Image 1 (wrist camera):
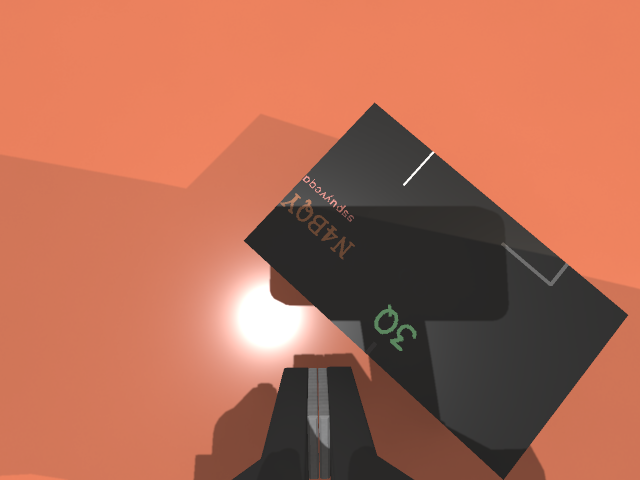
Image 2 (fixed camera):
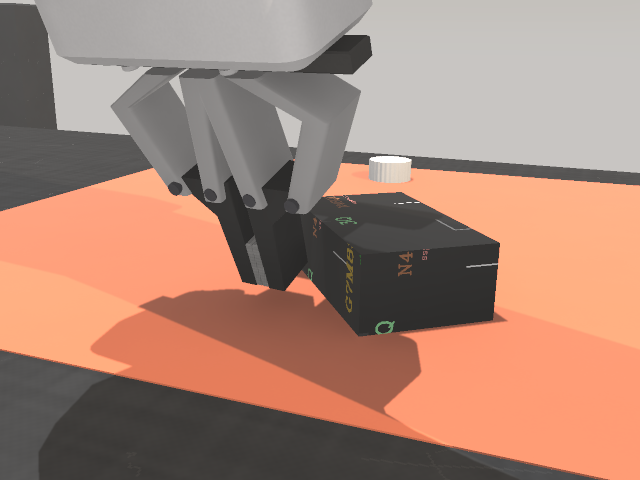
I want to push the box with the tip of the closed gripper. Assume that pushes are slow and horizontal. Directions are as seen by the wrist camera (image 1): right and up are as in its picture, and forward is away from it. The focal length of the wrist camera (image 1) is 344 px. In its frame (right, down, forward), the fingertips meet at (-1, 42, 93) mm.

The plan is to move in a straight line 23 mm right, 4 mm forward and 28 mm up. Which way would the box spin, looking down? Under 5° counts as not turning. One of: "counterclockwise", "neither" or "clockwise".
neither

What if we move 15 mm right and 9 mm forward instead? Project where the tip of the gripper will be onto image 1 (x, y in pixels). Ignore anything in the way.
(368, 379)
